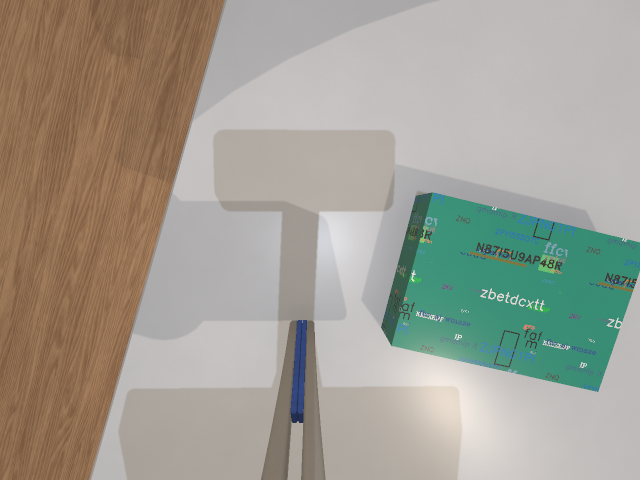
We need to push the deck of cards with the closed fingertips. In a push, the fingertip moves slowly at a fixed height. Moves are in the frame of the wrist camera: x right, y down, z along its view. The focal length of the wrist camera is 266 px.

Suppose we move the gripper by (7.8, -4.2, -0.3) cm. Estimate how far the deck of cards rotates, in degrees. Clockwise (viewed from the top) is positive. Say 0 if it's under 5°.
19

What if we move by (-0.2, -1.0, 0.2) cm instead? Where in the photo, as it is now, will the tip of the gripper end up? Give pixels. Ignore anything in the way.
(297, 303)
